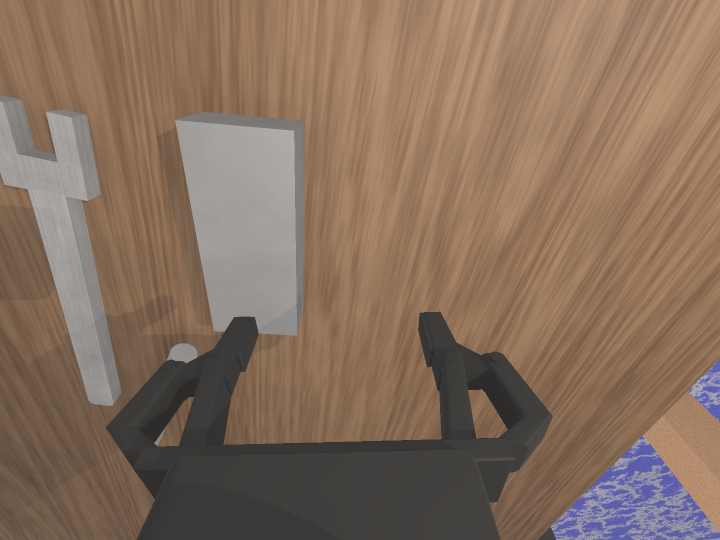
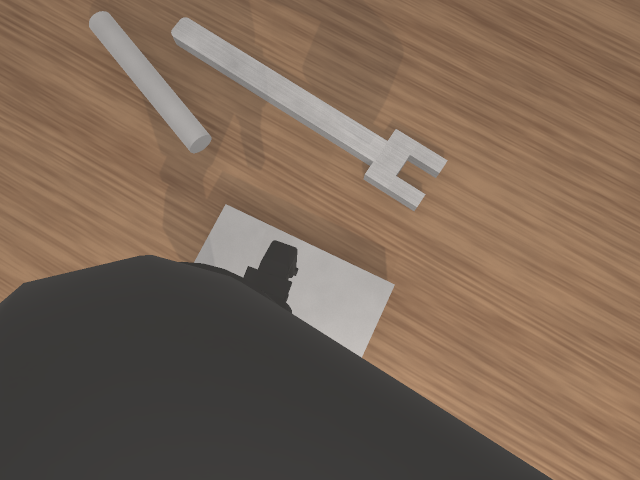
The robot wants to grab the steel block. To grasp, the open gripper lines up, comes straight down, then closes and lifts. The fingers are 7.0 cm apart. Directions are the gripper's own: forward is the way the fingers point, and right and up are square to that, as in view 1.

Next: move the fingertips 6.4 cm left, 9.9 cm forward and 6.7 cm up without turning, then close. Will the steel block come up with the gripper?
No.

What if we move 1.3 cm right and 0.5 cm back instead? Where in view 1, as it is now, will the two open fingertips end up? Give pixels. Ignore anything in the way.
[285, 332] and [452, 328]

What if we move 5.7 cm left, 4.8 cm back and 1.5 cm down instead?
[58, 458] and [267, 452]

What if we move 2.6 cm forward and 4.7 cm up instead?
[253, 200] and [416, 196]

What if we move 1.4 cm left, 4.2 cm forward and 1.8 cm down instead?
[256, 300] and [379, 297]

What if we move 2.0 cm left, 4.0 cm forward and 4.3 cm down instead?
[253, 336] and [369, 333]

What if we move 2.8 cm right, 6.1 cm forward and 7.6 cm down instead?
[337, 350] and [436, 347]

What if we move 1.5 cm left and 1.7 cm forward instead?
[234, 302] and [381, 299]
